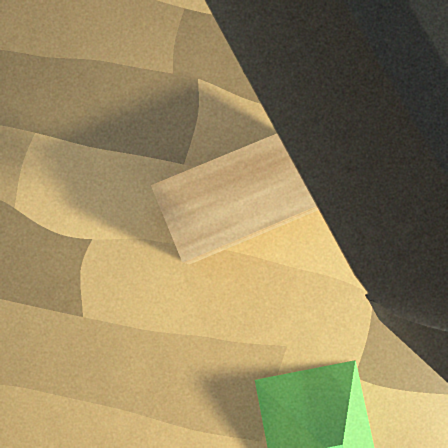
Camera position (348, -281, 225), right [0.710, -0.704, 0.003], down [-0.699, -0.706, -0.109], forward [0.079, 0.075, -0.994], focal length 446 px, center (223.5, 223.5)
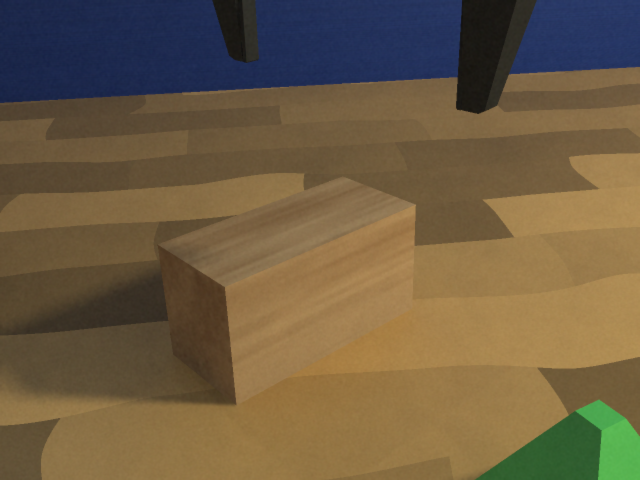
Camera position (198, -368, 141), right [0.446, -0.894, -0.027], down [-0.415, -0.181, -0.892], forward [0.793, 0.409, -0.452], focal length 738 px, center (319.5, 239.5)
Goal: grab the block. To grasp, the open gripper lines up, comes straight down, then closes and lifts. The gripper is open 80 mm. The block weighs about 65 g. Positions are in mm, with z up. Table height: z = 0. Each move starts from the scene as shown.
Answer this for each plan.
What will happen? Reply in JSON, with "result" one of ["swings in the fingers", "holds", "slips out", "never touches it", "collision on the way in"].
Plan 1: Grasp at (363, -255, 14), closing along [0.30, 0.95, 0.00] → {"result": "holds"}
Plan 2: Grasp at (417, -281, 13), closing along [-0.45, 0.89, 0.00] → {"result": "slips out"}
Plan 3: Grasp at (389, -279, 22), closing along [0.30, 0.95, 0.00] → {"result": "holds"}
